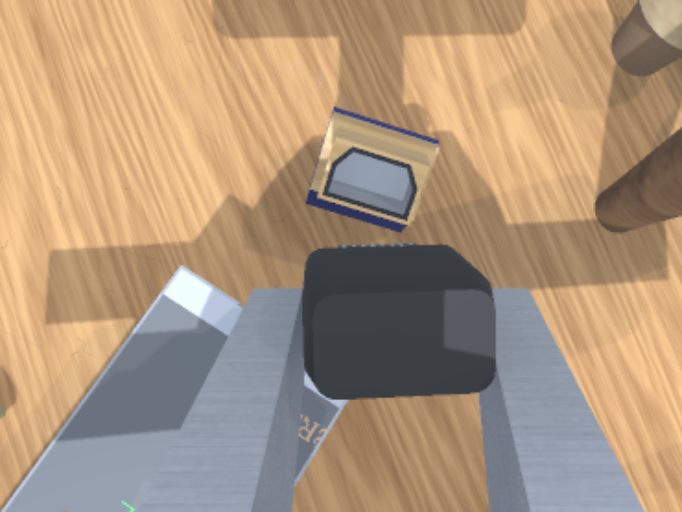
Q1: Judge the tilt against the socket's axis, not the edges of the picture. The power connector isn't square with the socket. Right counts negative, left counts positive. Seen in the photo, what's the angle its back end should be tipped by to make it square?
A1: 5°
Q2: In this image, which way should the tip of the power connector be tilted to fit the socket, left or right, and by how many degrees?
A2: Right, 5 degrees
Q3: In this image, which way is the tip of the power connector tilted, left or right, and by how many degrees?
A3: Left, 5 degrees
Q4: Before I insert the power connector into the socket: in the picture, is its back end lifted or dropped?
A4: Lifted
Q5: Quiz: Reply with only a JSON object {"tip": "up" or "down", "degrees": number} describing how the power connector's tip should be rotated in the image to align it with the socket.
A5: {"tip": "up", "degrees": 10}
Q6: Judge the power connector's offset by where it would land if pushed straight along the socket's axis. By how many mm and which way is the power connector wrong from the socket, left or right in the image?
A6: 1 mm right
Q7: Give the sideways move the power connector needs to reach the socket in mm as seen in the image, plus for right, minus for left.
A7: -1 mm
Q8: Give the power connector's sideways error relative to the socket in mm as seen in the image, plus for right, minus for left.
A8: +1 mm
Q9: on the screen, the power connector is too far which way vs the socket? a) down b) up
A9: a
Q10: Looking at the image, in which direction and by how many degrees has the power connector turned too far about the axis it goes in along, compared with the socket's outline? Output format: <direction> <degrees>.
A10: counterclockwise 18
